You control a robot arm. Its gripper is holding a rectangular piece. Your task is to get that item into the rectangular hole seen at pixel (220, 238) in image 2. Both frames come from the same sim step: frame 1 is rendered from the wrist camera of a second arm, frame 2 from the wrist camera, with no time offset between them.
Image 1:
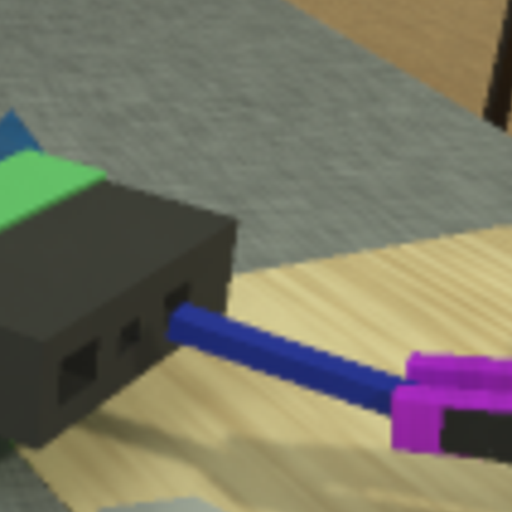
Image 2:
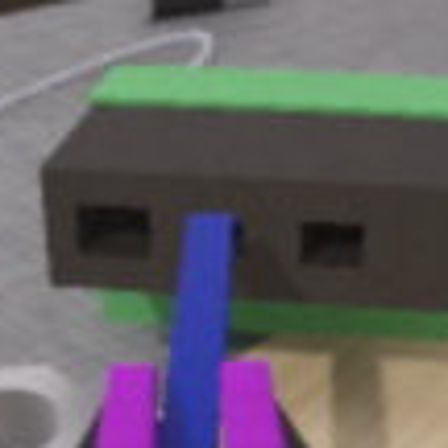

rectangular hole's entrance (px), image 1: (129, 336)
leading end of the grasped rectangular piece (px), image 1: (175, 320)
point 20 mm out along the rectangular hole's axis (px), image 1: (206, 363)
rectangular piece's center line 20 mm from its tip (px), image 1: (259, 350)
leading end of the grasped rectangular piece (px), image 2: (210, 227)
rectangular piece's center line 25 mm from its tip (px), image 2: (203, 301)
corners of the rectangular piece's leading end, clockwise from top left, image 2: (188, 213), (232, 213), (232, 240), (190, 240)
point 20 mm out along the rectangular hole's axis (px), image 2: (201, 285)
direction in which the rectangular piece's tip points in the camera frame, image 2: [0.05, -0.49, 0.87]
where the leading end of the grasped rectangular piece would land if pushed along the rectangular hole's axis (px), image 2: (221, 203)
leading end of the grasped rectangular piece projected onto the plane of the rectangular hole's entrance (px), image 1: (133, 306)
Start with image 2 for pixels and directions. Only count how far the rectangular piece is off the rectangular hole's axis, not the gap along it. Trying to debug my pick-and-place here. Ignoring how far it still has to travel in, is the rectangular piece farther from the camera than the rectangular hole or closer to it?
Closer
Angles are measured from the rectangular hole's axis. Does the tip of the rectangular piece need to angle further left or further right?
Further right
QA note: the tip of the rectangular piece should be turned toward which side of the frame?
Right
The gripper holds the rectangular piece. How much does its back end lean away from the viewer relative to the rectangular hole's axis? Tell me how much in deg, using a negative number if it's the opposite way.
1
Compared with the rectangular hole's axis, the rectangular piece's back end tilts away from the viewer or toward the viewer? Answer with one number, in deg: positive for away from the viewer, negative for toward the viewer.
1
